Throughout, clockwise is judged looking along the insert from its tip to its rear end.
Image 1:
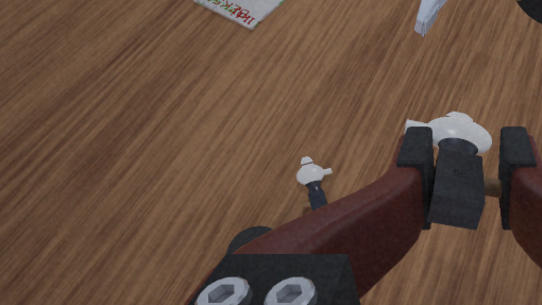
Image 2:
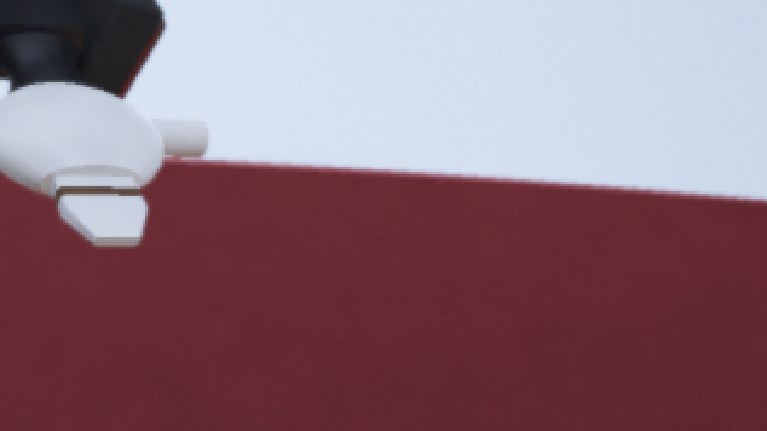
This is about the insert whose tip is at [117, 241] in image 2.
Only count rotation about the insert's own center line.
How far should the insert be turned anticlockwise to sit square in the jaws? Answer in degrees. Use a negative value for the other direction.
-13
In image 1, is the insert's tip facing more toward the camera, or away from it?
Away
